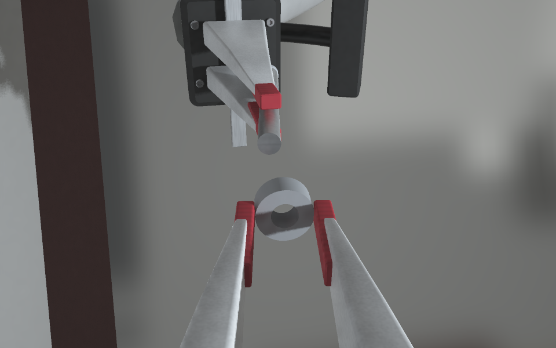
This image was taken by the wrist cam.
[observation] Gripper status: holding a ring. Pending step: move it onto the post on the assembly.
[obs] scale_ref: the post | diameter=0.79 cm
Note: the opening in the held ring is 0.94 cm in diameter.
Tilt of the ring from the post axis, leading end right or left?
Left
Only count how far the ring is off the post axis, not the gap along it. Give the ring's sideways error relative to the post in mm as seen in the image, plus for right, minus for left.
+3.7 mm
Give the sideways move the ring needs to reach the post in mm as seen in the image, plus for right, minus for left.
-3.7 mm
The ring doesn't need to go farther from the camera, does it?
No, it doesn't.
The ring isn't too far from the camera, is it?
Yes, it is.
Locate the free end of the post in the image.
[269, 143]
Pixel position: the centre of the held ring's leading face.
[282, 201]
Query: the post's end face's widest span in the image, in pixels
24
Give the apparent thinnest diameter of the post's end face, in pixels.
22
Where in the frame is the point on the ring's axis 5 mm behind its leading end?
[283, 209]
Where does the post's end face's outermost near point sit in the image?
[268, 132]
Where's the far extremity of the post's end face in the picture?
[269, 154]
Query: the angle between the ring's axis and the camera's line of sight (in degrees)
31
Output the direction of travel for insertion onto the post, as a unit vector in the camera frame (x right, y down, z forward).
[-0.02, -0.46, 0.89]
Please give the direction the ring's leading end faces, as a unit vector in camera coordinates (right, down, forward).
[-0.09, -0.45, 0.89]
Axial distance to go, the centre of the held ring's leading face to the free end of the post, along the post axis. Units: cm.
0.09 cm
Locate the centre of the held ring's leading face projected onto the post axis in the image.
[269, 144]
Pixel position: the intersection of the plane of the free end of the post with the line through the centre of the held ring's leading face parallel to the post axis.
[282, 200]
